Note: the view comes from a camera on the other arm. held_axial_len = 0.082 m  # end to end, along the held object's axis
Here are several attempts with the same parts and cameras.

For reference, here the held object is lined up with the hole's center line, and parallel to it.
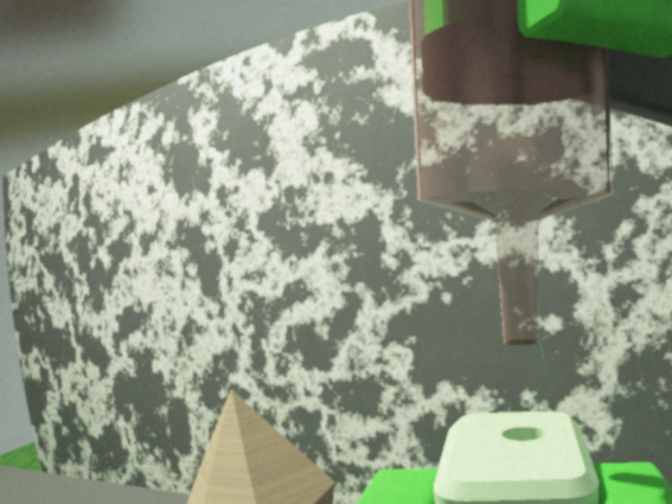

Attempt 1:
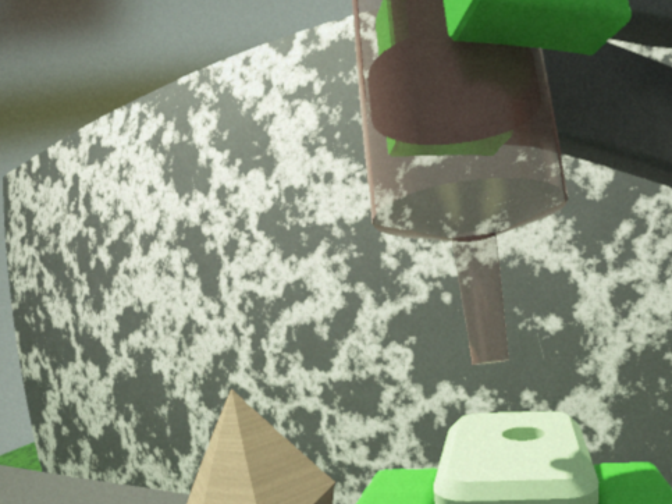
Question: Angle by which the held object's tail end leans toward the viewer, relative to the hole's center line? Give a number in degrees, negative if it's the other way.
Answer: -14

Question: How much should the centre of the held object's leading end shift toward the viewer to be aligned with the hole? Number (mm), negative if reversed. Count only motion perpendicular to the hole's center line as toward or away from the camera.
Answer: -5.7

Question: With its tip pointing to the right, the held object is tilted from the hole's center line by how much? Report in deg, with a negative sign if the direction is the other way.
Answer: +5

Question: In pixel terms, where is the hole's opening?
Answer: (523, 433)

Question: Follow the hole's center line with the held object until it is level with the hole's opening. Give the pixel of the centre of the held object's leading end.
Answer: (494, 450)

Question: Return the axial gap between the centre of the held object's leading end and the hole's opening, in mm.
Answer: 10.7

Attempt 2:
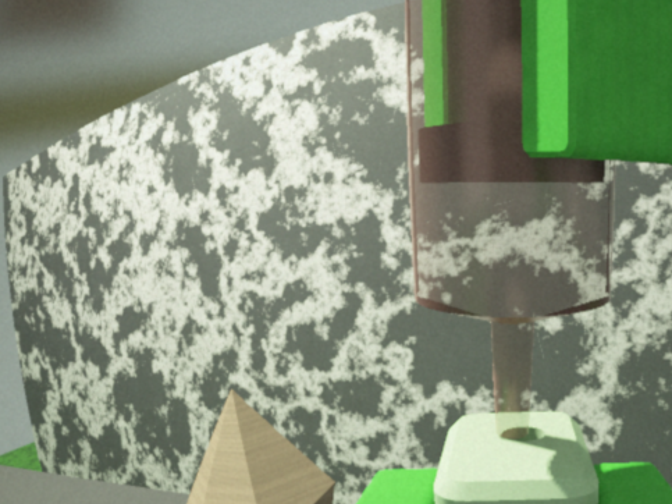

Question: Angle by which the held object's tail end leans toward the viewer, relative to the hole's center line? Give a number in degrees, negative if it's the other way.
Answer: +6

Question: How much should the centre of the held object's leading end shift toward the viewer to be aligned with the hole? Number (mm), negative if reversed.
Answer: -0.4

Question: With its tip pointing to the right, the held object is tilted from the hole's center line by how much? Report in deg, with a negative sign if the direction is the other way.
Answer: -2

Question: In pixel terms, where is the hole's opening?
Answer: (523, 433)

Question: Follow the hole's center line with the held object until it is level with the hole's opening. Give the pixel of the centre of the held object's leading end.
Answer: (512, 434)

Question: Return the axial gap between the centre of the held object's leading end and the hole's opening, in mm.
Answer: 0.4

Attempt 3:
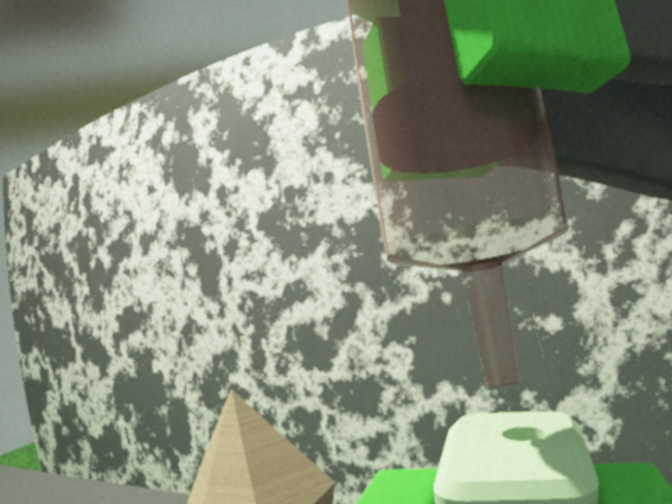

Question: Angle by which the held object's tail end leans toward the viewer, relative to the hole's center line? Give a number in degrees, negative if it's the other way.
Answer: -12

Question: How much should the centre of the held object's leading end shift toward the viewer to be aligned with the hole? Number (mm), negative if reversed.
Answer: -1.0

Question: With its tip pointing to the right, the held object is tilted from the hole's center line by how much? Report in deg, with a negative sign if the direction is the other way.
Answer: +8

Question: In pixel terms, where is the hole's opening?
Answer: (523, 433)

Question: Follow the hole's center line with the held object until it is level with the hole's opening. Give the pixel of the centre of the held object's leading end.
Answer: (505, 436)

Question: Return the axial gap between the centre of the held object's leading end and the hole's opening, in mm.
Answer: 6.7

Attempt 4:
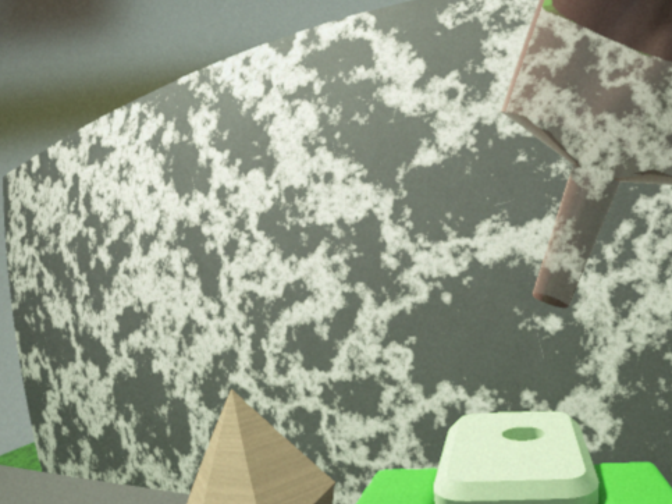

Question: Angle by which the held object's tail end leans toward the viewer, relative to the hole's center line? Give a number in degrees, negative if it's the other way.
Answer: +8

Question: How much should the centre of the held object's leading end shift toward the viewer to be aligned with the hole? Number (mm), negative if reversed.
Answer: -6.7

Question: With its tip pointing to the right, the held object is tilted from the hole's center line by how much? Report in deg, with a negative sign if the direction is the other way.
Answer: -20

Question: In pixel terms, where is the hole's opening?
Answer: (523, 433)

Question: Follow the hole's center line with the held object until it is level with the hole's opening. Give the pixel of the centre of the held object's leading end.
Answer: (552, 452)

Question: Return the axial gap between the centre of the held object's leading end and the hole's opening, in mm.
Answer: 17.7

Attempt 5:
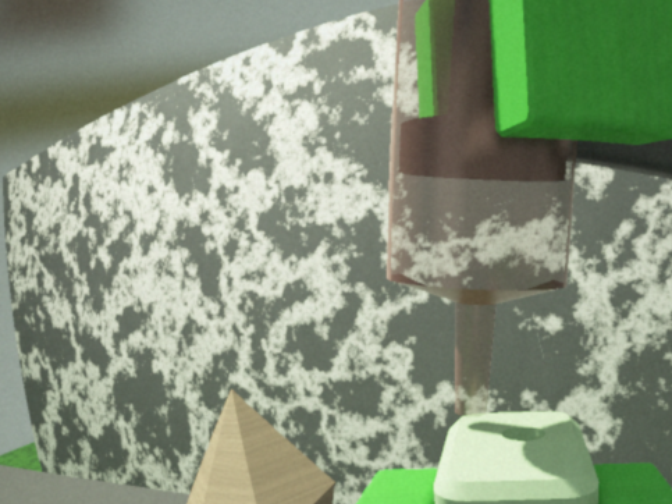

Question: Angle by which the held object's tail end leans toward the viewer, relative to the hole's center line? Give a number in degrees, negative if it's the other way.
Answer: +1

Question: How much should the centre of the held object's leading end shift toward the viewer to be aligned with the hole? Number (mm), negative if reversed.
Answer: +4.6

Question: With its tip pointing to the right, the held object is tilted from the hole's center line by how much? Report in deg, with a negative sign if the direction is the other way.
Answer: -5

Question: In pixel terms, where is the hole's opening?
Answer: (523, 433)

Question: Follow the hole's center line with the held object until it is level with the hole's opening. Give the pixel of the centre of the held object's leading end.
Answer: (471, 424)

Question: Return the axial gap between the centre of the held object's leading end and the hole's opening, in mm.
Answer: 1.7

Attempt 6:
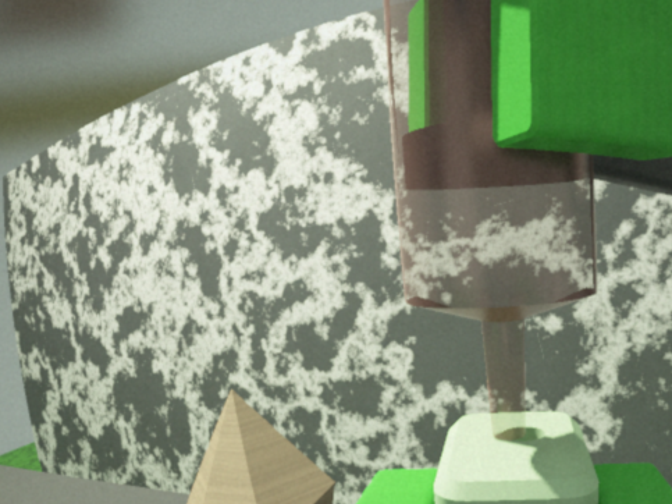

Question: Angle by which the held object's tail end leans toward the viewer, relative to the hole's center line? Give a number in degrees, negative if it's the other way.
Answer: +1

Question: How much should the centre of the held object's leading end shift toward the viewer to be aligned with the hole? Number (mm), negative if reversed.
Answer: -0.8

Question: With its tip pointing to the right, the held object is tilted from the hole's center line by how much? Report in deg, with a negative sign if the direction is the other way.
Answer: +1

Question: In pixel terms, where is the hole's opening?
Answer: (523, 433)

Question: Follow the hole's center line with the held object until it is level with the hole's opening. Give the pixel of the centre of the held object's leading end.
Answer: (508, 436)

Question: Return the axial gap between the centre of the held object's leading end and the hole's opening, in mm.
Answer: 0.2

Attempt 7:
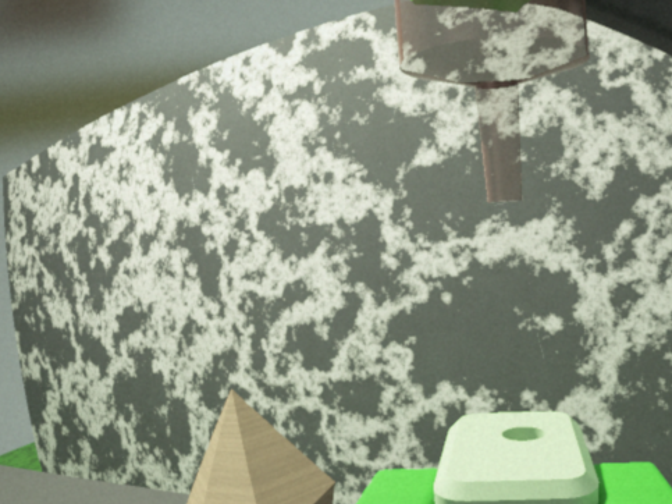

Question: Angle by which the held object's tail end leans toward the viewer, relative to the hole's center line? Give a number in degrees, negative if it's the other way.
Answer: +2

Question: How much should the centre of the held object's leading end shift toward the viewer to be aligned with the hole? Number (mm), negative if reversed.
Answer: +2.5

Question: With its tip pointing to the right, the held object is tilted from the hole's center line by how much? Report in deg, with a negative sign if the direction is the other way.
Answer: +2

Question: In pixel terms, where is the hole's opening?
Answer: (523, 433)

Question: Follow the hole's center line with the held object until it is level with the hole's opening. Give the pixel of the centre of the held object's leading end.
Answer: (513, 427)

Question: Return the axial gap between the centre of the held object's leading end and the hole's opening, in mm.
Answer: 29.2
